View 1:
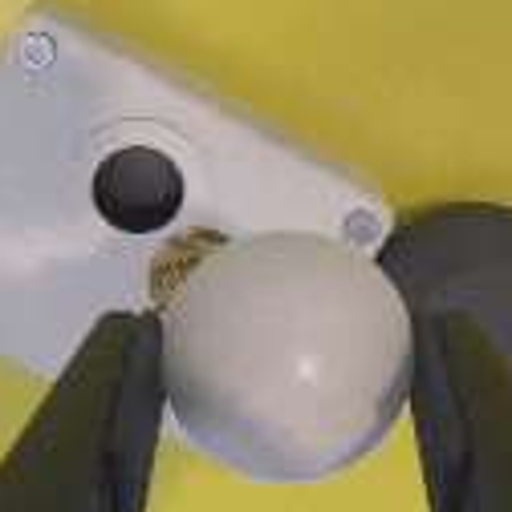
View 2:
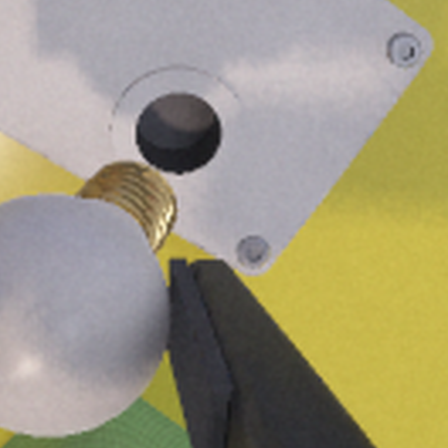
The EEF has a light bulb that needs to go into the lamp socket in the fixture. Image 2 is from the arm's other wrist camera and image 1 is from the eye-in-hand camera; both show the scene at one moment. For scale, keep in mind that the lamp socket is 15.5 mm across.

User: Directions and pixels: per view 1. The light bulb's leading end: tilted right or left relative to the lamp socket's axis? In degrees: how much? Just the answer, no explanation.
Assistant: 19° left
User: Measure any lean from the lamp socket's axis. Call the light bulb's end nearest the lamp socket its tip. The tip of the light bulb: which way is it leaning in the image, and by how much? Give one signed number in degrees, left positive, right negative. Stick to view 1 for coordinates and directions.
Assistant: 19°
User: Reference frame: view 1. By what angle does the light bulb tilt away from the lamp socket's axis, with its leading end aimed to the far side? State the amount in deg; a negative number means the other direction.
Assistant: 6
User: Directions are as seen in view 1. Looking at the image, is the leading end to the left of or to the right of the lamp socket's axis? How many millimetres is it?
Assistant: 8.8 mm right
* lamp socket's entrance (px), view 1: [138, 190]
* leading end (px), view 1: [193, 273]
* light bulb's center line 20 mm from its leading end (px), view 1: [249, 323]
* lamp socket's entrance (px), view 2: [178, 134]
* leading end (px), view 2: [132, 202]
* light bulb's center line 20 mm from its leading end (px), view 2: [82, 269]
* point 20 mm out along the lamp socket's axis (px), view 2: [187, 173]
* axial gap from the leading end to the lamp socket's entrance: 33.8 mm
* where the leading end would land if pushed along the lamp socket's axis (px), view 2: [129, 129]
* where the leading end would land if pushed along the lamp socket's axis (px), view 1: [191, 192]
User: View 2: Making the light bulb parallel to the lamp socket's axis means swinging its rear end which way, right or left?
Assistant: right
